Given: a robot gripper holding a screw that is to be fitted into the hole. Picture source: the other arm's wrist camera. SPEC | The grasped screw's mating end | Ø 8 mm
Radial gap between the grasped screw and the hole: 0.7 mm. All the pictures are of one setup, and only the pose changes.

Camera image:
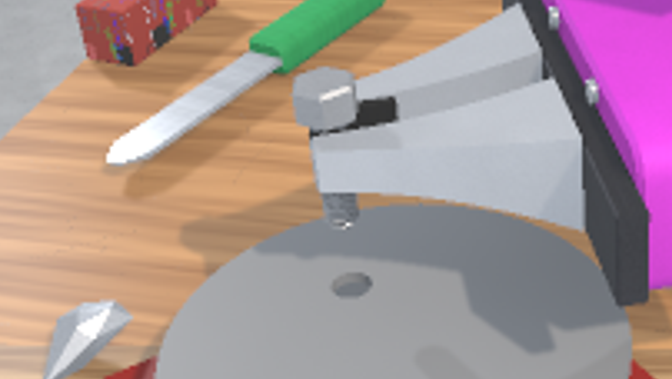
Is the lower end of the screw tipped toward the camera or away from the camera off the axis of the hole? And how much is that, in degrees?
0°

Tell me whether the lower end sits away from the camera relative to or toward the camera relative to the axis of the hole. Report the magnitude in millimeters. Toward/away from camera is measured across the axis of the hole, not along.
away, 1.4 mm

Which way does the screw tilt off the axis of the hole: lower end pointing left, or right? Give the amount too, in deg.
0°

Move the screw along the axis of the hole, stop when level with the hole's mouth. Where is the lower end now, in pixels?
(351, 281)

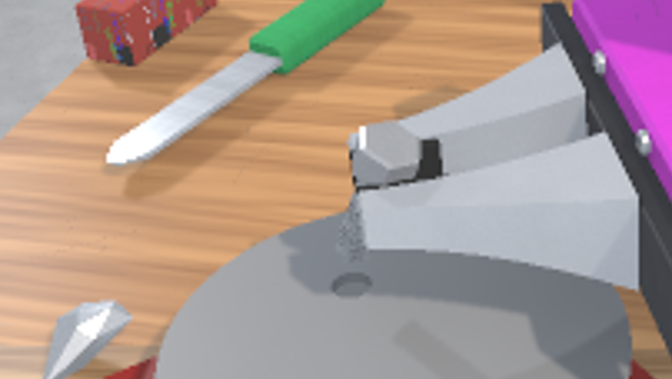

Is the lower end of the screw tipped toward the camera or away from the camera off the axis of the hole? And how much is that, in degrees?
away, 16°

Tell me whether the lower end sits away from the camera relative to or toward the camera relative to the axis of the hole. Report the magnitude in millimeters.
toward, 0.9 mm

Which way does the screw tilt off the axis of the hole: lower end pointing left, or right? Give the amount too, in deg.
left, 18°

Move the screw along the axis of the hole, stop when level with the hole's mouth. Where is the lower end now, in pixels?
(356, 286)

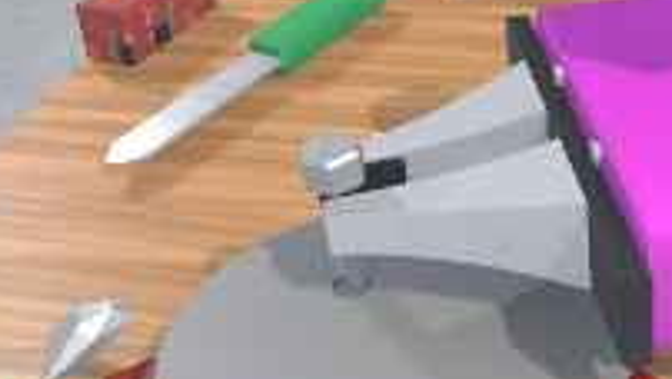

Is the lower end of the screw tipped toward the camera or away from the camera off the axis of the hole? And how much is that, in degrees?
away, 3°

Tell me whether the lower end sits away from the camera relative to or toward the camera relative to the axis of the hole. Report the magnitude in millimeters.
0.0 mm

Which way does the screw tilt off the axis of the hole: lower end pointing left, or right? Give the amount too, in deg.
right, 4°

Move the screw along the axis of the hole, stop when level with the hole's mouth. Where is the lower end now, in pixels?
(360, 283)

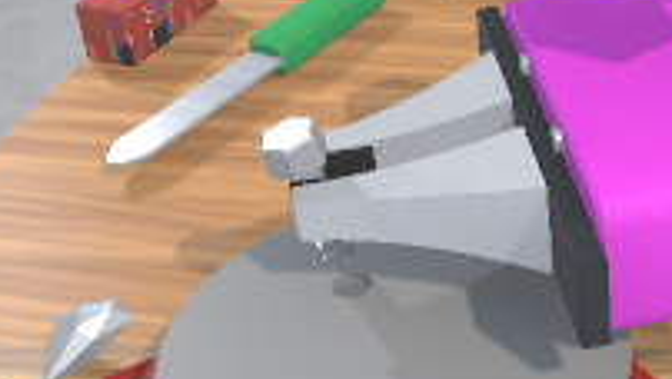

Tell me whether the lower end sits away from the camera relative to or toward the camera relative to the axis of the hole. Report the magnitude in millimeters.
away, 6.1 mm

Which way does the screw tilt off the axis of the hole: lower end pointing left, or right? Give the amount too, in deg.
right, 13°

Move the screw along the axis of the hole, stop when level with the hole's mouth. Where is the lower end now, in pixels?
(344, 269)

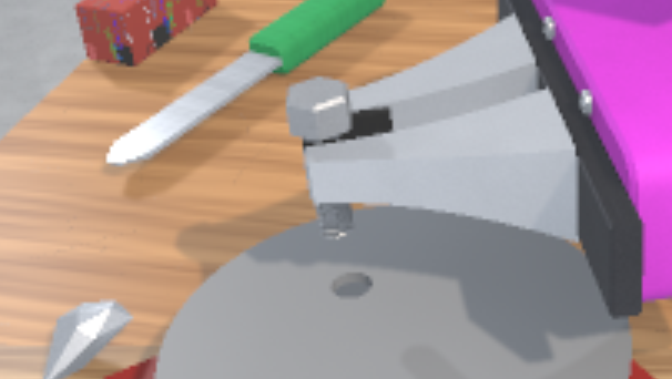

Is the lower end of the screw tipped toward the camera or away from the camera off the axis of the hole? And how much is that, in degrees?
0°

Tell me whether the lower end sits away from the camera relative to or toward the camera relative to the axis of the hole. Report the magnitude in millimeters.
toward, 0.1 mm

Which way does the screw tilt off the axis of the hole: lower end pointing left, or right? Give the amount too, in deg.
0°

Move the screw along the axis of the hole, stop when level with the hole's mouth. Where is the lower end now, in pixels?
(345, 286)

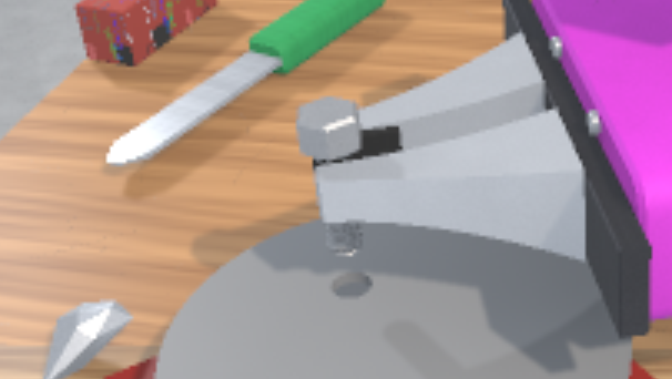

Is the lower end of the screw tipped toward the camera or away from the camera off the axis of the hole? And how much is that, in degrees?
0°

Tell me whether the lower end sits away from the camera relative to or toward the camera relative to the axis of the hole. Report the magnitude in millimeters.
0.0 mm

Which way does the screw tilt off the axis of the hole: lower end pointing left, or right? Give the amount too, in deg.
0°

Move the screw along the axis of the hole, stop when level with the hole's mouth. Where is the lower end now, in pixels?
(351, 285)
